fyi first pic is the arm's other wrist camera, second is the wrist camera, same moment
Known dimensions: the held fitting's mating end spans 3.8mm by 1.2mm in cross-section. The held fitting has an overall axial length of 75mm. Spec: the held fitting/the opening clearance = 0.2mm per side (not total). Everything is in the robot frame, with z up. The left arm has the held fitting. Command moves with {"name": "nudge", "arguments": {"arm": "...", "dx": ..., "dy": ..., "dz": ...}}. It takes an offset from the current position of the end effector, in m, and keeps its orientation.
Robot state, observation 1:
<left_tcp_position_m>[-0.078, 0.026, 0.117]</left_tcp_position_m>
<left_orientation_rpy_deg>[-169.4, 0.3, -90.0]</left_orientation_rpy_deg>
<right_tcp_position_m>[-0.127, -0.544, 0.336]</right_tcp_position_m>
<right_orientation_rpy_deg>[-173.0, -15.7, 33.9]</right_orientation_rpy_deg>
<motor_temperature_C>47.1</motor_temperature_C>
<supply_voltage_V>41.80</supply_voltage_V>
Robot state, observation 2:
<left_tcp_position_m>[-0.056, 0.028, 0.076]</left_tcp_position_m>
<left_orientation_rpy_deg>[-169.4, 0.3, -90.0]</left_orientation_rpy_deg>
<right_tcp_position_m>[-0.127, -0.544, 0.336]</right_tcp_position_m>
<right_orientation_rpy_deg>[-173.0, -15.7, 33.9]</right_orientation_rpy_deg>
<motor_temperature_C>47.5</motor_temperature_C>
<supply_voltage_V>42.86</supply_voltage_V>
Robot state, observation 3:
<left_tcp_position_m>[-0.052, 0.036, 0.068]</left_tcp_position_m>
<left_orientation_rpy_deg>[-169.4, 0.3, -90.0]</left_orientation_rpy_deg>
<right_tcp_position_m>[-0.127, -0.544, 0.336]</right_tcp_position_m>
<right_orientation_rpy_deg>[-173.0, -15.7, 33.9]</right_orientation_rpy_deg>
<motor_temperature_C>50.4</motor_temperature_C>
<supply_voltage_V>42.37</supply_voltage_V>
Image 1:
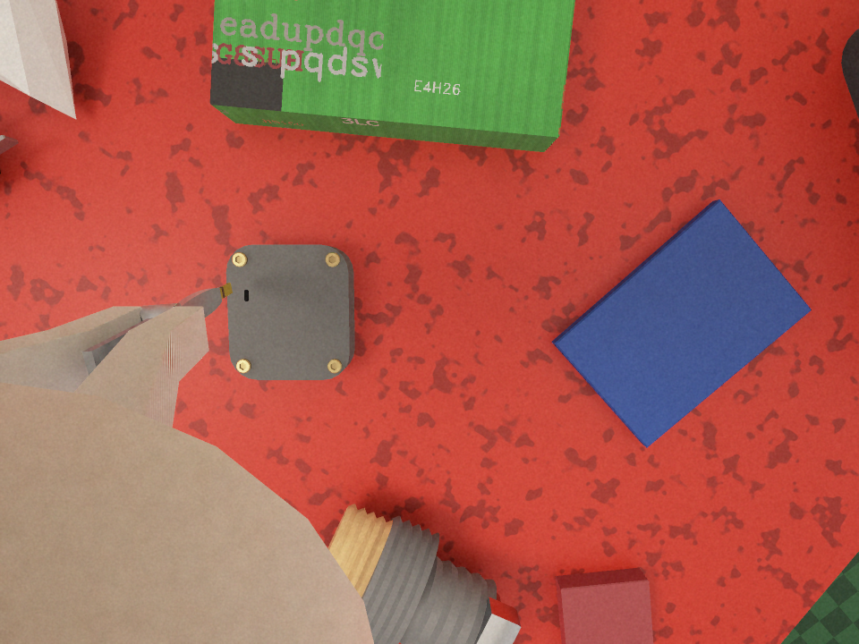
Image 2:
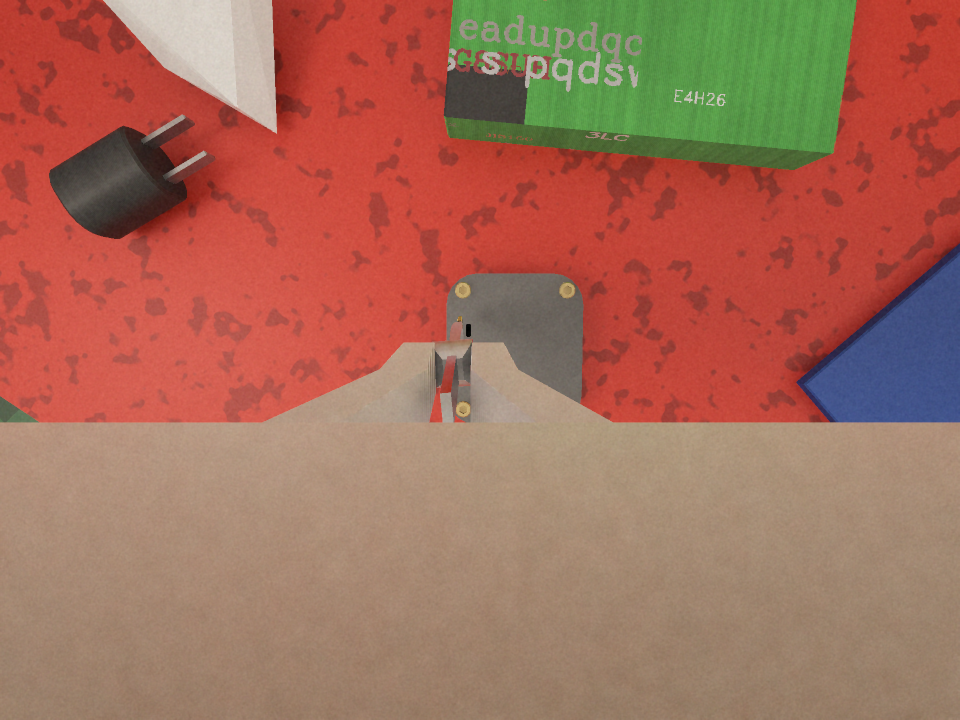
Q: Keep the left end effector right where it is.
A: {"name": "nudge", "arguments": {"arm": "left", "dx": 0.000, "dy": 0.000, "dz": 0.000}}
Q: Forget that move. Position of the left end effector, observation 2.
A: [-0.056, 0.028, 0.076]
